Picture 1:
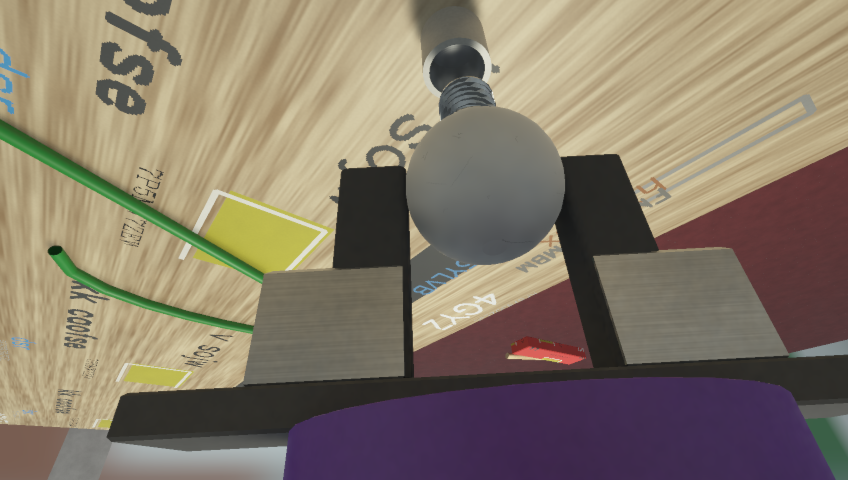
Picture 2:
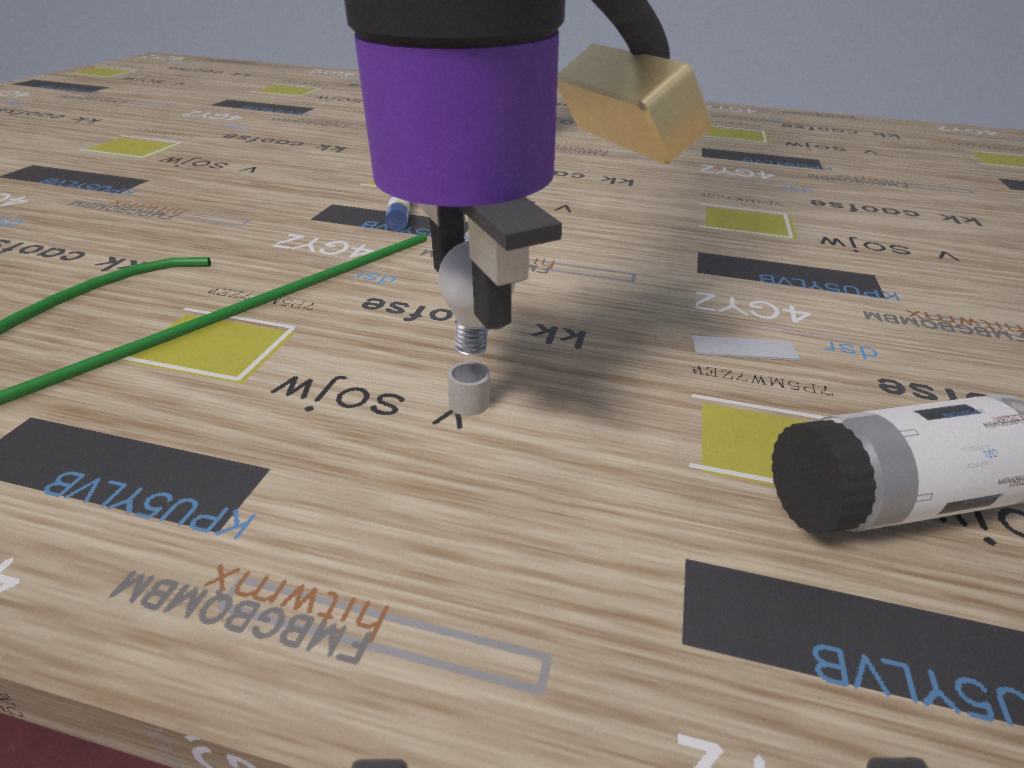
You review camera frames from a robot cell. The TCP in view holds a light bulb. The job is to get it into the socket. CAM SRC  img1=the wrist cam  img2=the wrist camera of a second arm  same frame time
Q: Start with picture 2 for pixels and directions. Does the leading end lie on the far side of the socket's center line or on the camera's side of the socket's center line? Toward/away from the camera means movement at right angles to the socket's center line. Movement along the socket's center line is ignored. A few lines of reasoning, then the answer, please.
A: Picture 2: leading end at (470, 348), socket at (469, 373)
Picture 1: leading end at (465, 101), socket at (457, 71)
Let g be the gap along the axis, d the offset away from picture 2's camera, and s the offset to the right in picture 2
s ≈ 0.6 mm
In picture 2 it looks 10.5 mm out along the axis: 0.82 g + 0.57 d = 10.5
In picture 1 it looks 1.0 mm across the axis (right is positive): -0.84 d + 0.54 s = 1.0
Solving: g = 13.4 mm, d = -0.8 mm
Answer: camera's side

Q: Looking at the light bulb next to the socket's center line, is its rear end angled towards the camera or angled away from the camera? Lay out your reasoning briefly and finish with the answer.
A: If it were straight, the light bulb would be seen about 58° from end-on
It's seen about 60° from end-on
Its rear end leans 60 - 58 = 2° away from the camera, so its leading end points towards the camera
Answer: away

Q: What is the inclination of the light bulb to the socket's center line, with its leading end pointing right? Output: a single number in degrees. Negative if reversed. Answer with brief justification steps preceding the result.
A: Leading end at (470, 348)
10 mm back along its center line: (472, 327)
If it were straight, that would be at (470, 328)
The difference has a component of 2.0 px right
At about 2.4 px/mm, that's 2.0 / 2.4 = 0.8 mm
Its rear end leans asin(0.8 / 10) = 5° that way, so its leading end points left
Answer: -5
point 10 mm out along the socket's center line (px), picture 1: (460, 94)
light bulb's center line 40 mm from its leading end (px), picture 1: (488, 217)
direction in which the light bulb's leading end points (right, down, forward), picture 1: [-0.04, -0.77, 0.64]
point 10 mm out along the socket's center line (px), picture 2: (468, 353)
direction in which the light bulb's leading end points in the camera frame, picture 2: [-0.12, 0.83, 0.54]
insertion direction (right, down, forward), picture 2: [-0.04, 0.82, 0.58]
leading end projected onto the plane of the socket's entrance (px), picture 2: (470, 374)
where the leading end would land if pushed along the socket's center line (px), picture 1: (460, 70)
